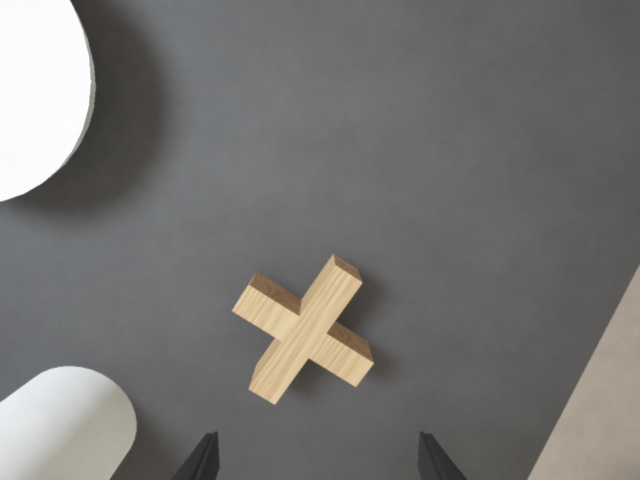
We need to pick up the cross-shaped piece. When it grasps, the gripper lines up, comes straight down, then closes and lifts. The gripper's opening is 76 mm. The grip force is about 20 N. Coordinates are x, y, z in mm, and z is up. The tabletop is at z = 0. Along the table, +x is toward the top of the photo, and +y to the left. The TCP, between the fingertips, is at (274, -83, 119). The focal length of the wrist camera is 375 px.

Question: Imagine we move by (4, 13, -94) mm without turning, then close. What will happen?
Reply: It's held firmly, and lifts cleanly.

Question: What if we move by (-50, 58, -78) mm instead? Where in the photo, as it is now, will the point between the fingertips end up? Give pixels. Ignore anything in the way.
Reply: (223, 427)

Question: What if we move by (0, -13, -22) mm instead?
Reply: (349, 412)

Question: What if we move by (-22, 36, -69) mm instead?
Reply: (256, 395)

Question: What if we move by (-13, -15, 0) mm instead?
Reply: (356, 477)

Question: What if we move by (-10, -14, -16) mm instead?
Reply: (351, 441)

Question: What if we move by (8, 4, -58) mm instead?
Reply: (311, 354)

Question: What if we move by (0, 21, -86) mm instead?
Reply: (284, 344)
